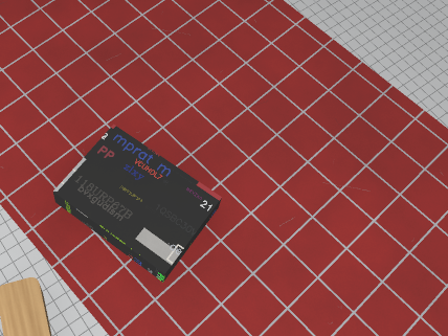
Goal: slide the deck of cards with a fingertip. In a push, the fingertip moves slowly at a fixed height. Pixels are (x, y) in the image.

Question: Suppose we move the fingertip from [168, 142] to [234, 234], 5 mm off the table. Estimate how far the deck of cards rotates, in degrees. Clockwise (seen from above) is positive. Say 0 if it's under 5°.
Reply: 16
